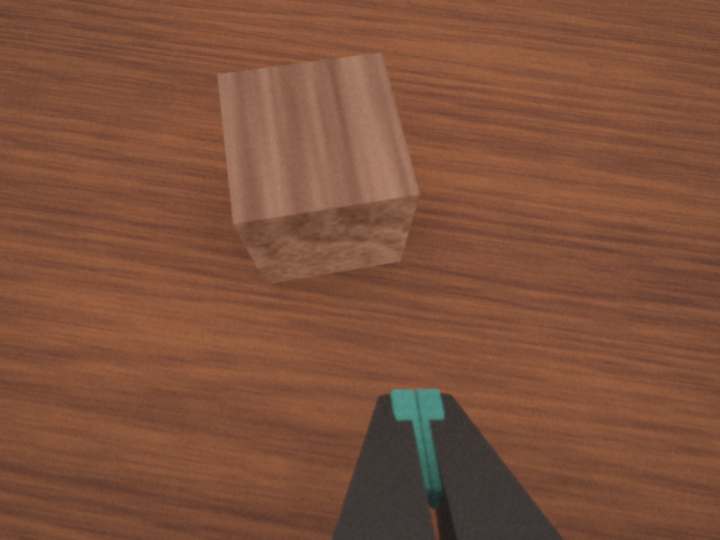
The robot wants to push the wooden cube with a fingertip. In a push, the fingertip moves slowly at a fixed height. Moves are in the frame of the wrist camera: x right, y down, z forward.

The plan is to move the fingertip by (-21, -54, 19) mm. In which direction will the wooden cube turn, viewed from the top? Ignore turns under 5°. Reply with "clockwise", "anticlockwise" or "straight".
straight

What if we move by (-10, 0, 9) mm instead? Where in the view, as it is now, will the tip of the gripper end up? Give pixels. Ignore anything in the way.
(373, 388)

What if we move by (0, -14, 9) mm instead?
(410, 337)

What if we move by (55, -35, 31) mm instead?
(574, 259)

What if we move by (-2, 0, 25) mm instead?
(396, 375)

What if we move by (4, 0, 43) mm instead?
(410, 362)
